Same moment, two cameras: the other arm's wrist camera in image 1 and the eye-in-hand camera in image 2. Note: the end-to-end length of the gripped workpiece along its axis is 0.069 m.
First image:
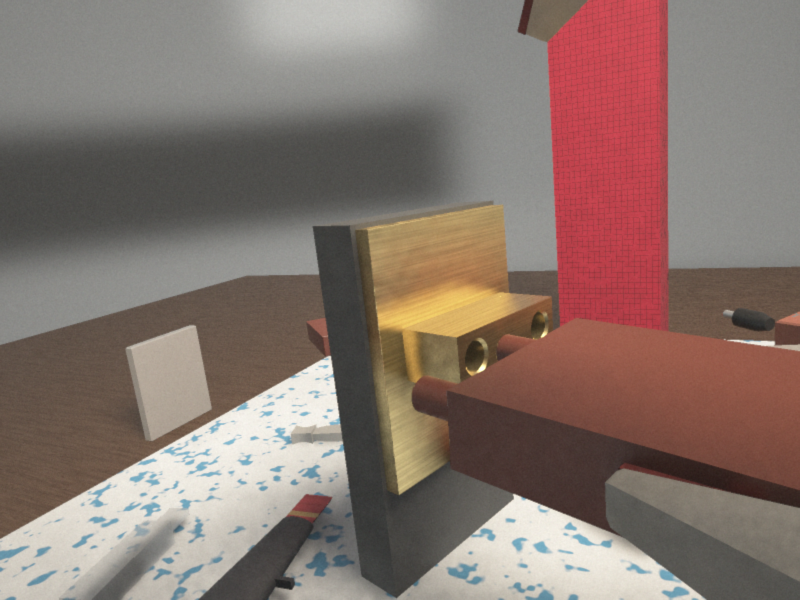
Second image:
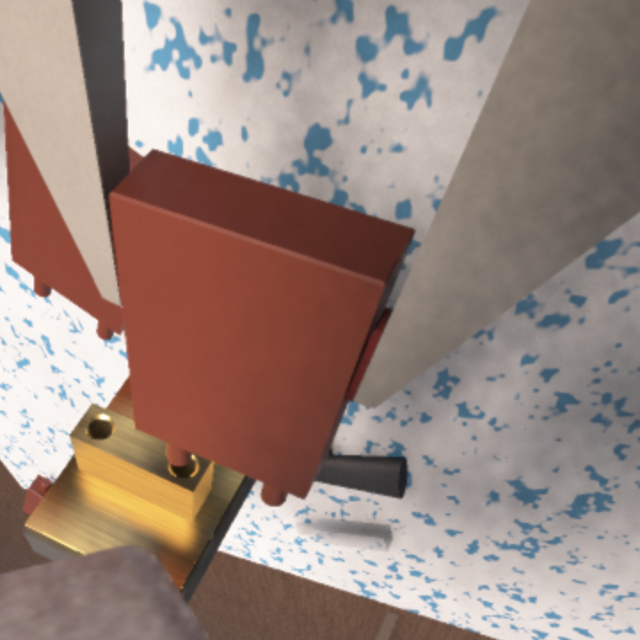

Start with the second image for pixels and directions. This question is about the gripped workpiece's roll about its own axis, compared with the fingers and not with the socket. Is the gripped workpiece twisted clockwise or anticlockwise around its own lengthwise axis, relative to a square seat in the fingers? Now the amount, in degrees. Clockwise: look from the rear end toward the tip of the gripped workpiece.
0 deg

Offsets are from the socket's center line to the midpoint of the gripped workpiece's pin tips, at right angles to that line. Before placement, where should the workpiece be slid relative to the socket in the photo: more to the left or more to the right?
It should be slid more to the left.

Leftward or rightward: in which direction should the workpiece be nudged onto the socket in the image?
Leftward

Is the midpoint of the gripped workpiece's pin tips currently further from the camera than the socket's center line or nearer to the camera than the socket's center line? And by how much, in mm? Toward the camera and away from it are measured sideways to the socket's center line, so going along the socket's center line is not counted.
16.7 mm nearer

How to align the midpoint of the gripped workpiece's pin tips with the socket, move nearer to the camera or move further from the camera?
further

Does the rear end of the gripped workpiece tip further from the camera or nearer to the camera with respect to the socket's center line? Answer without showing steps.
further

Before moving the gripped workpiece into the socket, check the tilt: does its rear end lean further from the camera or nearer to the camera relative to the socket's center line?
further
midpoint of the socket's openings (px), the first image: [510, 340]
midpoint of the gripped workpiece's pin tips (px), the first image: [465, 369]
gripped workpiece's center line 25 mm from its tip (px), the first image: [573, 395]
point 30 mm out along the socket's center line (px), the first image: [620, 356]
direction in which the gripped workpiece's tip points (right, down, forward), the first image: [-0.75, -0.12, 0.65]
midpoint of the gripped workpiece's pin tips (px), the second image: [225, 476]
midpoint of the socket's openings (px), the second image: [141, 446]
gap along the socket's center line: 8.7 mm
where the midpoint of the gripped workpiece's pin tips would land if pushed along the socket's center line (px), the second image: [222, 493]
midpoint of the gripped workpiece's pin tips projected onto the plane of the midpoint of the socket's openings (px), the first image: [435, 363]

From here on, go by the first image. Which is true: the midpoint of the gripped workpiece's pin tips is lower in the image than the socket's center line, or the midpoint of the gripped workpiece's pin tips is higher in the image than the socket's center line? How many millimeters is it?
8.6 mm lower

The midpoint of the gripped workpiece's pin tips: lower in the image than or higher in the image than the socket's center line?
lower
